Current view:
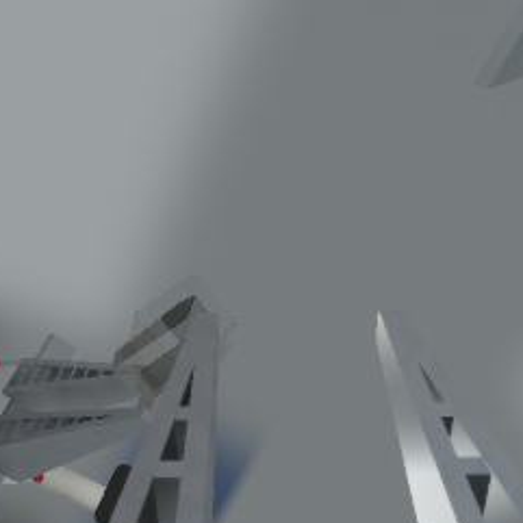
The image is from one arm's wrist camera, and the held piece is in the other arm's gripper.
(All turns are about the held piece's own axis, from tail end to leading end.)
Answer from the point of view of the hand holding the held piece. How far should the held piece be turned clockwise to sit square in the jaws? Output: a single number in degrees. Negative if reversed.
27
